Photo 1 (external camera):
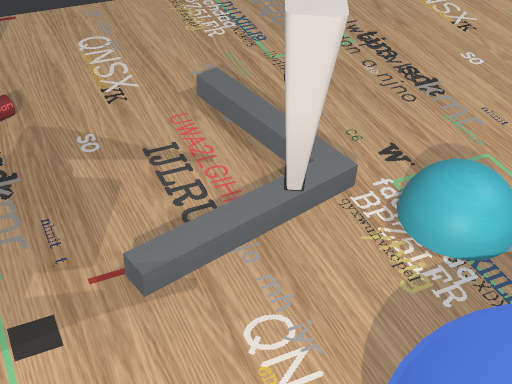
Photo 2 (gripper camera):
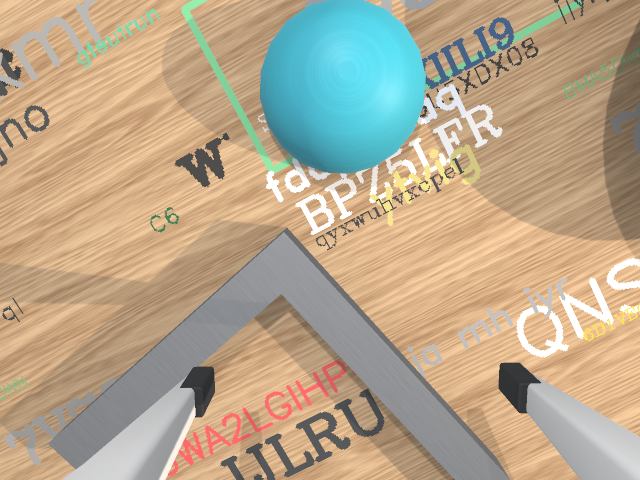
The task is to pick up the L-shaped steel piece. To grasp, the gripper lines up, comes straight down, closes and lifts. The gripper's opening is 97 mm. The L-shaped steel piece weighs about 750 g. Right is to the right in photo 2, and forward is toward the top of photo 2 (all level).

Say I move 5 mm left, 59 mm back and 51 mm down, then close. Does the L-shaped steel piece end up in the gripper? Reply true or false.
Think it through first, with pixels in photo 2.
Open fingertips: (234, 445) and (435, 442)
Their height above the table: 11 mm
Way in: a finger hits the L-shaped steel piece at (453, 442).
Answer: false

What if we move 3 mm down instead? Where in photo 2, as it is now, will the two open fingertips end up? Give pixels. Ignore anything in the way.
(217, 375) and (494, 371)

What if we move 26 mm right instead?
(291, 379) and (575, 376)

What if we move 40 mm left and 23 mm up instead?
(56, 416) and (392, 412)
